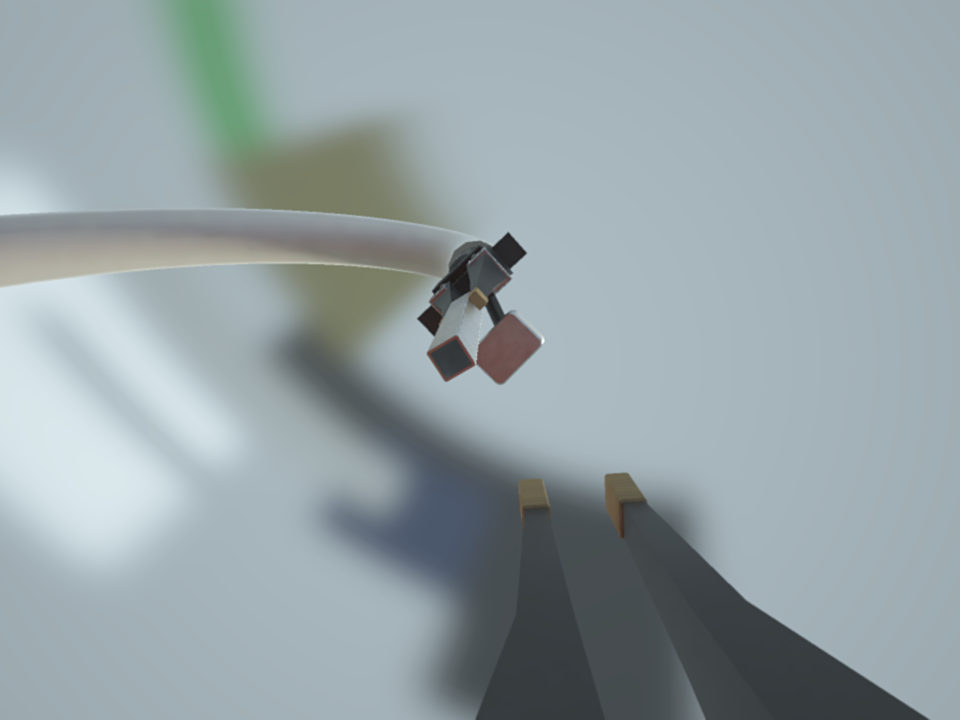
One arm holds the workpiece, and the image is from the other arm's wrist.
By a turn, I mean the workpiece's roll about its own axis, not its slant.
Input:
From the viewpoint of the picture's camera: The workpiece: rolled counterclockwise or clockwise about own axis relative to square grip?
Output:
clockwise
